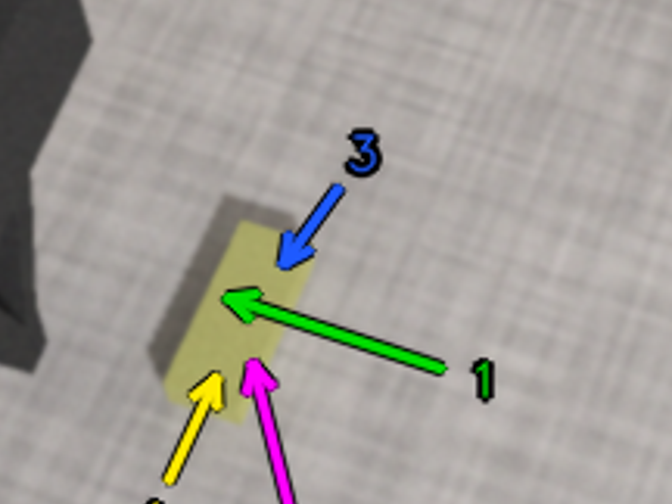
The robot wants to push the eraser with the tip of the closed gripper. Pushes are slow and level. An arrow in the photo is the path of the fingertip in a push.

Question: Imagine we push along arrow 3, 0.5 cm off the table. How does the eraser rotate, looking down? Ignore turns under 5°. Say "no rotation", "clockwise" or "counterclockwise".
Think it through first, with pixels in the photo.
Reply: The push goes from (337, 189) to (284, 263).
In the photo, it goes mostly down.
The center of mass is at (241, 321).
The push's line passes through the center of mass.
Pushing down, through the center of mass, slides it with almost no turn.
Answer: no rotation
